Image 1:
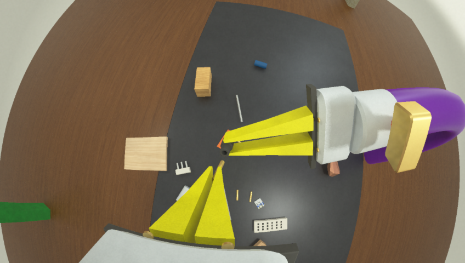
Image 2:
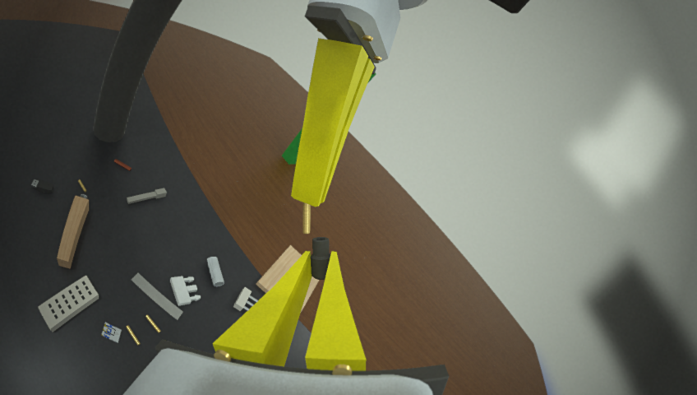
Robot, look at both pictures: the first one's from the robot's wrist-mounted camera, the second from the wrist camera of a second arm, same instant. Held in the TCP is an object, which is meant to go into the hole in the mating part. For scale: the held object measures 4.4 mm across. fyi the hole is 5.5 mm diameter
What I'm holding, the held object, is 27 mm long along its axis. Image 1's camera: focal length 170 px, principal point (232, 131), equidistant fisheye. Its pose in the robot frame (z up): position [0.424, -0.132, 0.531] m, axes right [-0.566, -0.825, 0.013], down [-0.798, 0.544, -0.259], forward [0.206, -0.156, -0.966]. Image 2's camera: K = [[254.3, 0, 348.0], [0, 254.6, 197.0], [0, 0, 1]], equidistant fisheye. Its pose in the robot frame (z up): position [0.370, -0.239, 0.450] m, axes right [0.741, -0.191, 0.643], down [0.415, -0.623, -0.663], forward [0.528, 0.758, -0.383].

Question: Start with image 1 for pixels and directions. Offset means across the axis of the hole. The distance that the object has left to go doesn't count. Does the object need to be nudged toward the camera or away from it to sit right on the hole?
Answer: Toward it

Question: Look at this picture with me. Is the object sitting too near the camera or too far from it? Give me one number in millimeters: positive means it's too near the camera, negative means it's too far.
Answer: -9.7 mm

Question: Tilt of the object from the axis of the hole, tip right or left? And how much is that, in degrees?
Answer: Hard to tell from this view: somewhere between 21° left and 10° right. I'd look again from closer, or from another side.
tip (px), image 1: (222, 161)
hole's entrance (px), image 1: (224, 152)
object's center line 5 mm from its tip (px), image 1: (221, 165)
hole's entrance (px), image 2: (320, 238)
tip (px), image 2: (306, 233)
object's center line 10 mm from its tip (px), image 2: (306, 216)
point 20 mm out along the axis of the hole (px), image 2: (319, 204)
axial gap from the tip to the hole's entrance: 2.4 mm
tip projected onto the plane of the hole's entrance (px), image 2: (306, 237)
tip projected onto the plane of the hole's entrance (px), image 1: (223, 160)
